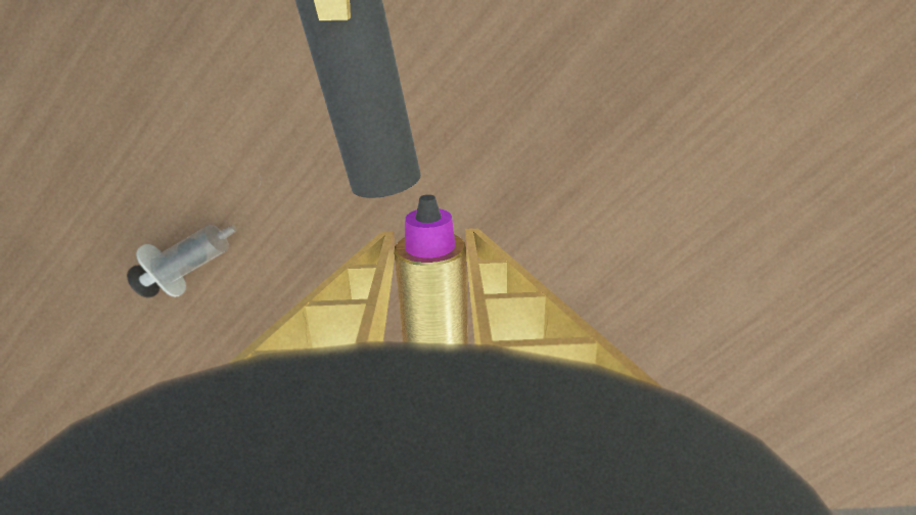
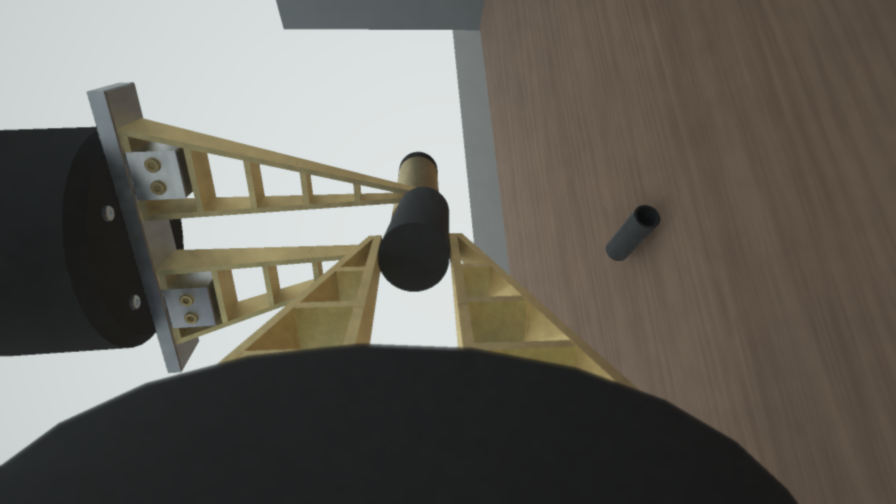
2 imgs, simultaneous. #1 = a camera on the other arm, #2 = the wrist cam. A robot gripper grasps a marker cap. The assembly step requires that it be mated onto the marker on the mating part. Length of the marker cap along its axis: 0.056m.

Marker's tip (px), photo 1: (427, 197)
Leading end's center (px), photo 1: (386, 182)
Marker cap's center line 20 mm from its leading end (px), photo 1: (367, 108)
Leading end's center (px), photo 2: (423, 212)
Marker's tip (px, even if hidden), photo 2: (415, 236)
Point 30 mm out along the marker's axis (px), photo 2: (413, 272)
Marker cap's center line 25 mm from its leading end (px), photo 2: (419, 229)
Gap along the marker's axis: 3.3 mm
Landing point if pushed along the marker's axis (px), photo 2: (423, 209)
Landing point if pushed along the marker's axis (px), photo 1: (387, 194)
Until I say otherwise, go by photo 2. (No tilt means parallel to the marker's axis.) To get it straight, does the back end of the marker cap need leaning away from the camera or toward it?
Away from the camera
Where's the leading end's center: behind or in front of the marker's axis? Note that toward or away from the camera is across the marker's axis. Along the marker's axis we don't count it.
In front
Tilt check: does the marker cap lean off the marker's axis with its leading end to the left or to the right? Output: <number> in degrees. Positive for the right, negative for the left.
3
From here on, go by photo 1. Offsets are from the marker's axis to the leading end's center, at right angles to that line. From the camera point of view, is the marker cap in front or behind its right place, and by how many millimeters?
Behind, 4.2 mm
